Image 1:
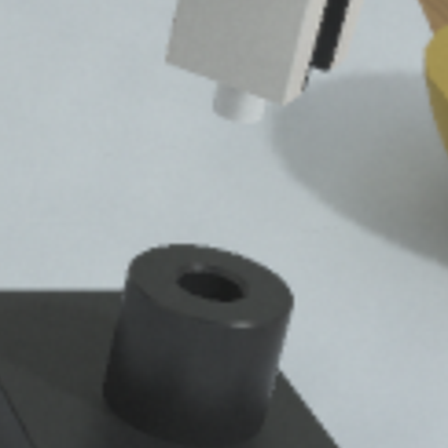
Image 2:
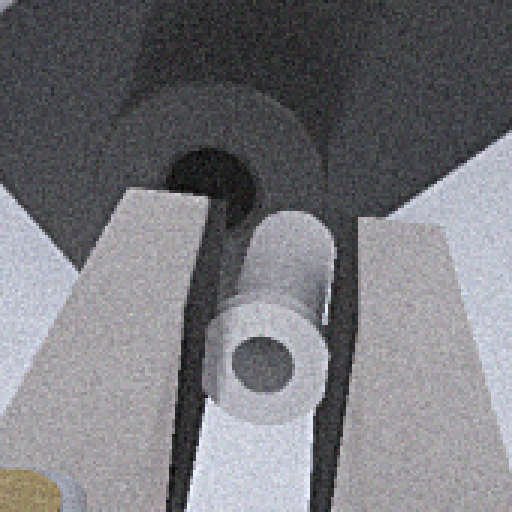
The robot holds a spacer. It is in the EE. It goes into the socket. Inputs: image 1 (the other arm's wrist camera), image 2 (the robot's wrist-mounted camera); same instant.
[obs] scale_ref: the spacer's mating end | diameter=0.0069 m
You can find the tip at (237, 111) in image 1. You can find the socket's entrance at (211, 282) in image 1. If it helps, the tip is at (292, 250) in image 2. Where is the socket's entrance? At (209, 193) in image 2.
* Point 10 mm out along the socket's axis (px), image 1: (226, 217)
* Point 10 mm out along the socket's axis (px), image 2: (198, 233)
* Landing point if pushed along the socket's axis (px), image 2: (301, 160)
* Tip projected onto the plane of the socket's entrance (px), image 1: (205, 250)
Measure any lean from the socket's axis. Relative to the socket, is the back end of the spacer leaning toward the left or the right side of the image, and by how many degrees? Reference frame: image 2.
Toward the left side, 4 degrees
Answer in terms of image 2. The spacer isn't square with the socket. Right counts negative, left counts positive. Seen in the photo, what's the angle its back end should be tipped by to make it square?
-4°
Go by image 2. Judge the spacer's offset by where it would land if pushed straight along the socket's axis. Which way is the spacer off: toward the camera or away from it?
Toward the camera, 5.1 mm.
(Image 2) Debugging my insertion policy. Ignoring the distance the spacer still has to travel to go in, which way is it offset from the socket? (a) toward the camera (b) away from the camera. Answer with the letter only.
a
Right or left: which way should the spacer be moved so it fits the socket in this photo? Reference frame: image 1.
right
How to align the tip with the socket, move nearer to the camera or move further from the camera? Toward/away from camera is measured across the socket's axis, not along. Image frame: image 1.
Nearer
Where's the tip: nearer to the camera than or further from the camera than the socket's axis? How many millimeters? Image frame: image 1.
Further, 9.5 mm
